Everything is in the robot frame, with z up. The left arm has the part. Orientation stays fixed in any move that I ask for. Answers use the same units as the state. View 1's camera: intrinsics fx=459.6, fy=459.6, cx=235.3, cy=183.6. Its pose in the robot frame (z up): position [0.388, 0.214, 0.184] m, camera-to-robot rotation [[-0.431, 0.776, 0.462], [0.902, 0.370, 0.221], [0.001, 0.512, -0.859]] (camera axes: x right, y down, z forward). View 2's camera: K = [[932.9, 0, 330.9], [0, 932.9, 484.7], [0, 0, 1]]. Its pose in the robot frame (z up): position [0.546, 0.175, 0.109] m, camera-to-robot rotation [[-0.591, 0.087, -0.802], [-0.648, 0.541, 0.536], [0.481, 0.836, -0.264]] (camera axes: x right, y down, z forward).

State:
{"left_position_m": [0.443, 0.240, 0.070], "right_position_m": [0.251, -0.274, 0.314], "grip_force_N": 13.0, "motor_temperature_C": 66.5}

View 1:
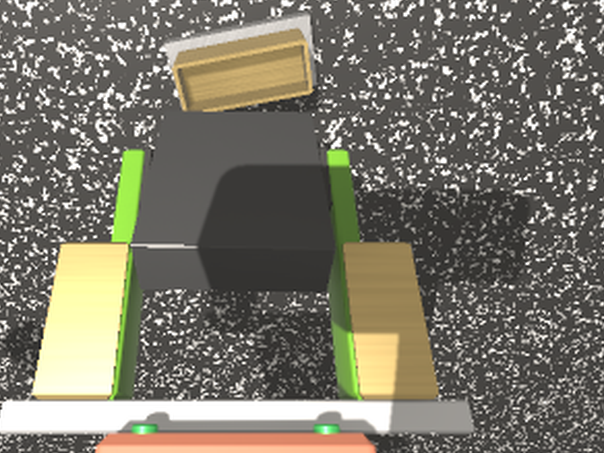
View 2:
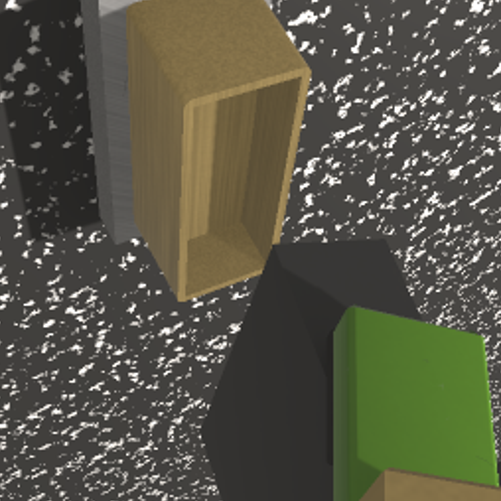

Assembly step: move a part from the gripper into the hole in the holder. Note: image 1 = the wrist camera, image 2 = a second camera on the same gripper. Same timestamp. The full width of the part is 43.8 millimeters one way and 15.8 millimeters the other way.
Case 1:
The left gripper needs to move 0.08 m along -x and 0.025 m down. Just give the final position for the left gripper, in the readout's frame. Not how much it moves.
[0.363, 0.240, 0.045]
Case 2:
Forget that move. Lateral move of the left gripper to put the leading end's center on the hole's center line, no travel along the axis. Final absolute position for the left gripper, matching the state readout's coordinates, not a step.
[0.435, 0.239, 0.070]
